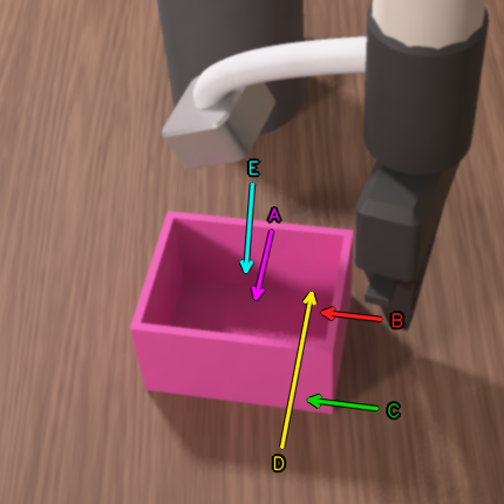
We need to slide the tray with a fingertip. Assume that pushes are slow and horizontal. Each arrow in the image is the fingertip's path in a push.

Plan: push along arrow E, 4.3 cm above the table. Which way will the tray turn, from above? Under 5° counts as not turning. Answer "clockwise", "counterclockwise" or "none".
none
